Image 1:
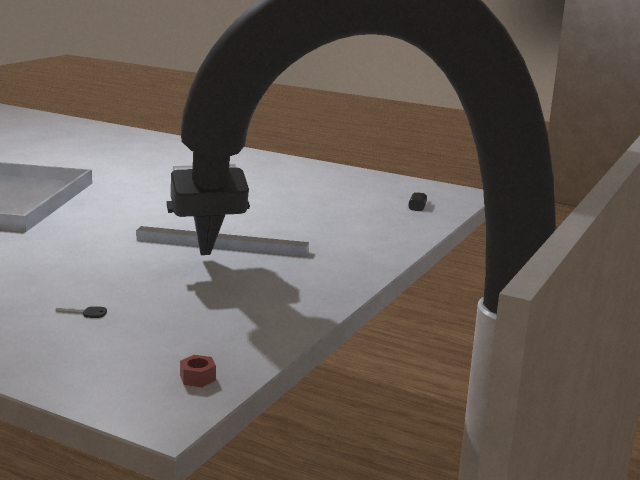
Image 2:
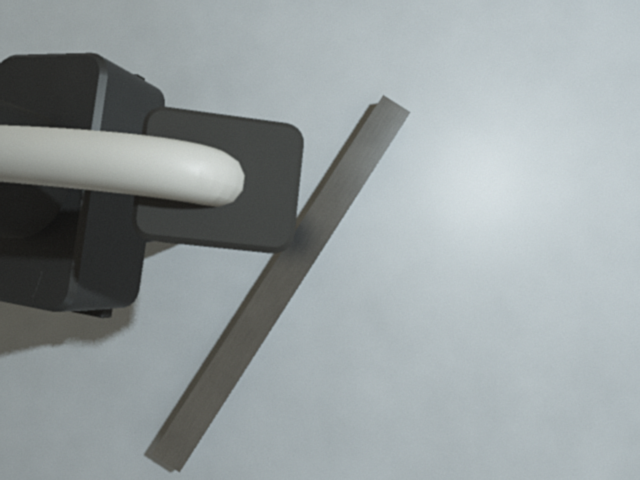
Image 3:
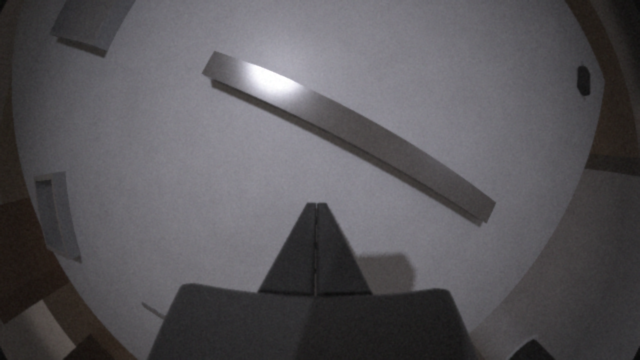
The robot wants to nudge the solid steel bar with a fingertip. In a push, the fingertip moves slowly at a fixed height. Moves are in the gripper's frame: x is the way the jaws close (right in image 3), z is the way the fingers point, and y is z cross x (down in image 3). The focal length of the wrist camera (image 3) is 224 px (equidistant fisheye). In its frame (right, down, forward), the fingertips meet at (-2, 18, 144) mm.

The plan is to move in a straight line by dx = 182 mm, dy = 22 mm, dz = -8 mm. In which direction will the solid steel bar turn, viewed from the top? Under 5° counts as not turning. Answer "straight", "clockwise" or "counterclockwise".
straight
